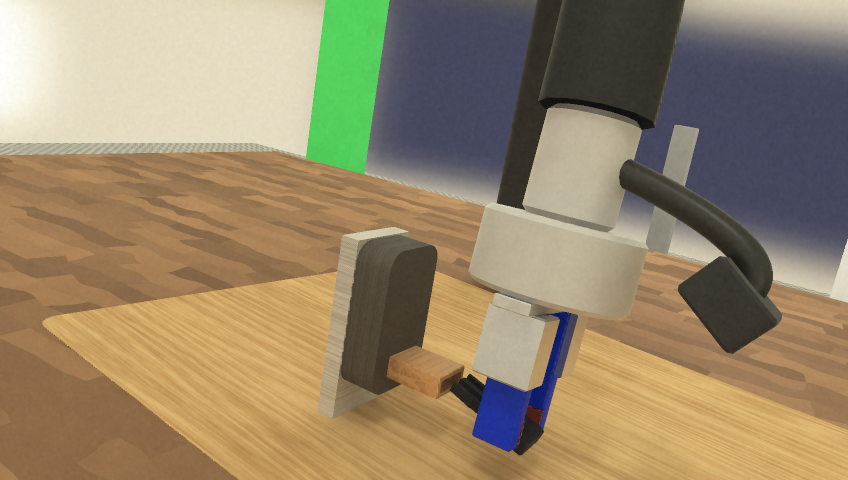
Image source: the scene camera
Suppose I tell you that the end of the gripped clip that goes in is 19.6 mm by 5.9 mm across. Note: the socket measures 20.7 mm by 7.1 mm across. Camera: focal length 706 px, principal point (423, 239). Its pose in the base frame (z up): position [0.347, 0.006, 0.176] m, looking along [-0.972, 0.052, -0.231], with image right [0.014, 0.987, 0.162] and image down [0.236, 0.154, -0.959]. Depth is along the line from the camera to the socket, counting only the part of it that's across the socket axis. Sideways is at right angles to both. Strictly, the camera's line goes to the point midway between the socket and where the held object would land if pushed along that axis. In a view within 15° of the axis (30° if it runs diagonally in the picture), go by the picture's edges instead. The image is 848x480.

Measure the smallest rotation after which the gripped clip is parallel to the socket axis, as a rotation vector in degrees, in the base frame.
[16, -11, -1]
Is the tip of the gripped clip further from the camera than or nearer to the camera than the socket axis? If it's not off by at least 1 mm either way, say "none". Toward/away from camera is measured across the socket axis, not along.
further
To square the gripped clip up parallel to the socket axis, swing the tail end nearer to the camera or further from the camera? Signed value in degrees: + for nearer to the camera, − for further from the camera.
10
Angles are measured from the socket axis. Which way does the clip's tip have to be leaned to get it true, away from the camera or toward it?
Away
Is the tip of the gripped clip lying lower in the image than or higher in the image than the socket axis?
higher
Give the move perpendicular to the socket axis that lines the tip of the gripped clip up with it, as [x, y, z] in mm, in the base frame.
[3.6, -2.5, -0.1]
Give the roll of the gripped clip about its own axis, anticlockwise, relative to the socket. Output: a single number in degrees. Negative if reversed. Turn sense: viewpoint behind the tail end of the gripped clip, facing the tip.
-1
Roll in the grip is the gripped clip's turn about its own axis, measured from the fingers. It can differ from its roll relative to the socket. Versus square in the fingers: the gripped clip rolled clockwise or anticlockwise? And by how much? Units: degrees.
anticlockwise, 8 deg
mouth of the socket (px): (451, 382)
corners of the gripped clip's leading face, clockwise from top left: (454, 382), (470, 373), (465, 381), (449, 390)
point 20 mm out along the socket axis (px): (483, 396)
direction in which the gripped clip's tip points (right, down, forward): [-0.73, -0.56, 0.39]
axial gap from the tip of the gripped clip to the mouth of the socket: 3.0 mm
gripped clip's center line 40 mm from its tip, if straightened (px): (527, 410)
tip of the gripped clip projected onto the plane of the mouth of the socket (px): (455, 379)
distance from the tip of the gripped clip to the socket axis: 4.4 mm
